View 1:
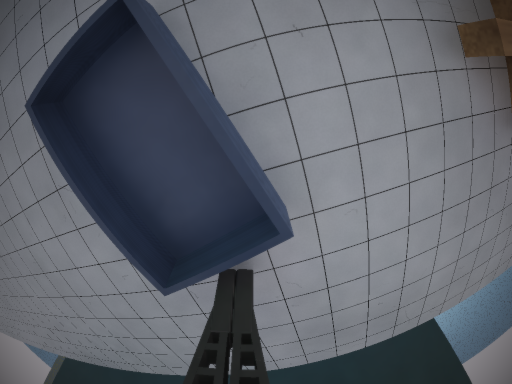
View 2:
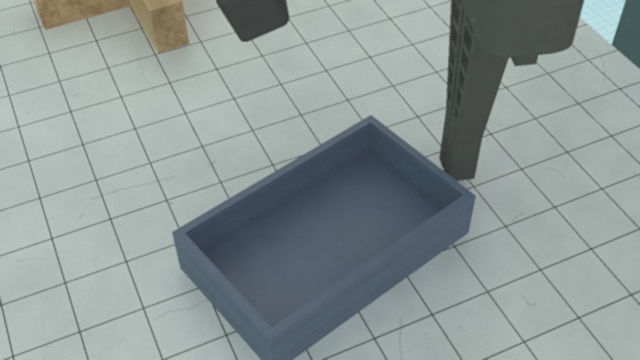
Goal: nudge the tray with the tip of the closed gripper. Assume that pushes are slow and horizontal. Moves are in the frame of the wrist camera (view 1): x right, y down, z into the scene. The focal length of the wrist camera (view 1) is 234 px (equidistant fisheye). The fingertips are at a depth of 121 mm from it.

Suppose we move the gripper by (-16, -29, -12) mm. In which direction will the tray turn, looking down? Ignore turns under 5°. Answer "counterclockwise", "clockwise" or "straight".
straight

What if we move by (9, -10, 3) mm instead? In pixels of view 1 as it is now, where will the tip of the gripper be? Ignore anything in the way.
(253, 260)
